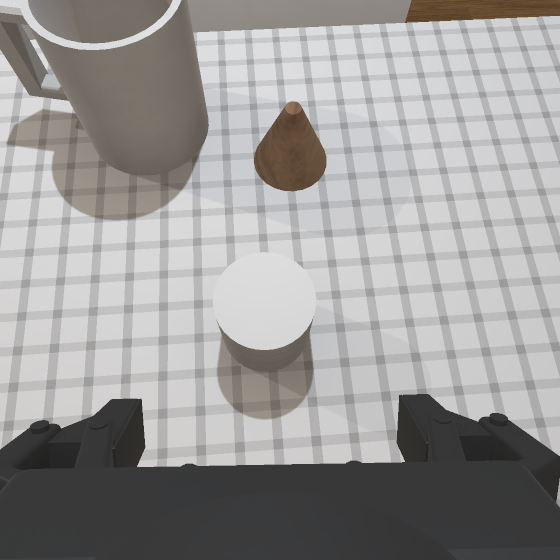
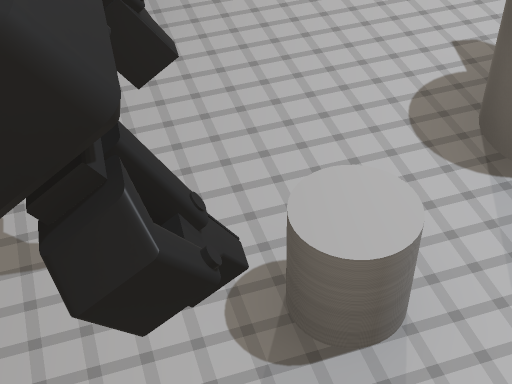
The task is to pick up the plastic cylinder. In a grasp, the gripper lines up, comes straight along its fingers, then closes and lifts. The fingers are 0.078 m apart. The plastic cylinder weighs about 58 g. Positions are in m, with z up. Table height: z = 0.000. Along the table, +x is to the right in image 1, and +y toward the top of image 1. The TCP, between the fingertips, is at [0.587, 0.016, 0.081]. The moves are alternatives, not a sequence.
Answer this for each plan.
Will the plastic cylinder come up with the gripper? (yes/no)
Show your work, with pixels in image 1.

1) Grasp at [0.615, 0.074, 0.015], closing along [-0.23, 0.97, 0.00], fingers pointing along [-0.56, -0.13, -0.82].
Open fingertips: [310, 237] and [354, 390]
Their height above the table: 0.015 m
Way in: clear.
Between the pads: nothing. They close 0.004 m to the side of it.
Answer: no

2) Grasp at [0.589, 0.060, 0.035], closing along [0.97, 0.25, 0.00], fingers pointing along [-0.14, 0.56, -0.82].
Open fingertips: [184, 347] and [361, 304]
Their height above the table: 0.035 m
Way in: clear.
The fingers overlap it by 0.014 m from their tips.
Width at the pads: 0.042 m
Once gripped, the pads press on it about 10° from head-on.
Weight: about 58 g
Center of mass: [265, 315]
The pads can hold that.
Answer: yes

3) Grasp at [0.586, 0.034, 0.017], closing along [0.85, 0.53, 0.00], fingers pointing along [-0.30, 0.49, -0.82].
Open fingertips: [190, 442] and [342, 348]
Their height above the table: 0.017 m
Way in: clear.
Between the pads: nothing. They close 0.003 m to the side of it.
Answer: no
